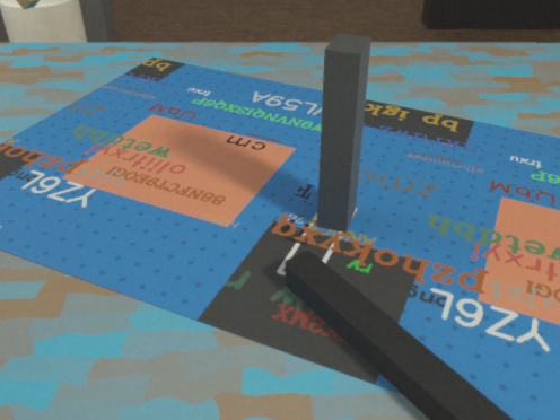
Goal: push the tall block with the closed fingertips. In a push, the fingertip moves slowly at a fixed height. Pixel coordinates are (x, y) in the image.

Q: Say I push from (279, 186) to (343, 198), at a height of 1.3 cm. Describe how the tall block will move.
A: It slides, and turns clockwise by about 40° (seen from above).
